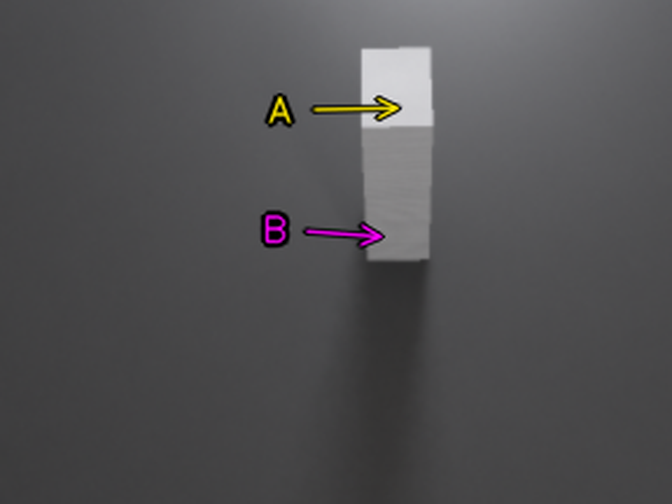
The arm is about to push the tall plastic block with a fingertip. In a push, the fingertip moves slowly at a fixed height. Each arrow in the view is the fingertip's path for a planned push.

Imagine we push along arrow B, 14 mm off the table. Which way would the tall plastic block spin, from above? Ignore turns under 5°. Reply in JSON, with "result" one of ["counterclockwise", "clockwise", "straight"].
{"result": "counterclockwise"}
